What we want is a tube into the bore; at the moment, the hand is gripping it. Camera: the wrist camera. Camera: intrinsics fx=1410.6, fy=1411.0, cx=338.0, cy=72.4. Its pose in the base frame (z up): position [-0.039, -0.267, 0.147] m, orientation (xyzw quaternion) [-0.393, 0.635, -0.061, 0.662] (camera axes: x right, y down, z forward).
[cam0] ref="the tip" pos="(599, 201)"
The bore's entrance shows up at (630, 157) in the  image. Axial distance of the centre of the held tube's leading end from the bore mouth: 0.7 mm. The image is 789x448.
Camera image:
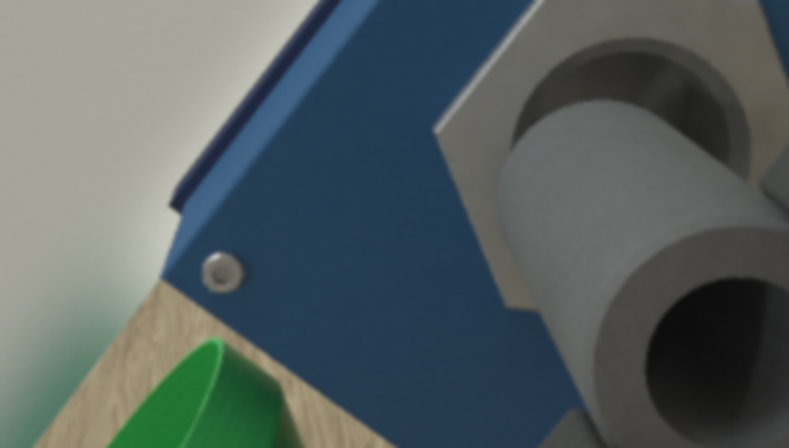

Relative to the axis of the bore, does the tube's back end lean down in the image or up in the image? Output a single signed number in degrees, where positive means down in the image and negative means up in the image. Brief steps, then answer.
Tip at (599, 201)
50 mm back along its center line: (721, 348)
If it were straight, that would be at (719, 362)
The difference has a component of 14.2 px up in the image
At about 11.73 px/mm, that's 14.2 / 11.73 = 1.2 mm
Its back end leans asin(1.2 / 50) = 1° that way, so its tip points down in the image
So: -1
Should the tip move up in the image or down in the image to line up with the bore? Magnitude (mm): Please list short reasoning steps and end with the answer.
Tip at (599, 201), bore at (630, 157)
Gap along the axis ≈ 0.7 mm
Pushed straight in, it lands at (597, 200)
Its miss has a component of 42.8 px down in the image
Scale that way ≈ 8.36 px/mm
Offset = 42.8 / 8.36 = 5.1 mm
So: 5.1 mm up
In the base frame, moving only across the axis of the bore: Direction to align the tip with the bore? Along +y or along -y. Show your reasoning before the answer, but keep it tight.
Move right ≈ 3.7 mm, along [0.20, -0.58, -0.79]
Move down in the image ≈ -5.1 mm, along [-0.26, 0.75, -0.61]
y: 3.7 × -0.58 + -5.1 × 0.75 = -6.0 mm
So: -y
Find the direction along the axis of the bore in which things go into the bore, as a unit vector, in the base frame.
[0.95, 0.33, 0.00]
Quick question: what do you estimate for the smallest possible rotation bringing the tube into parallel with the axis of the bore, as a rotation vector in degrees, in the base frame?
[0, -1, -1]
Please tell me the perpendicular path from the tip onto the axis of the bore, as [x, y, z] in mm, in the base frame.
[2.1, -6.0, 0.2]
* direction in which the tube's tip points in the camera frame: [-0.02, -0.15, 0.99]
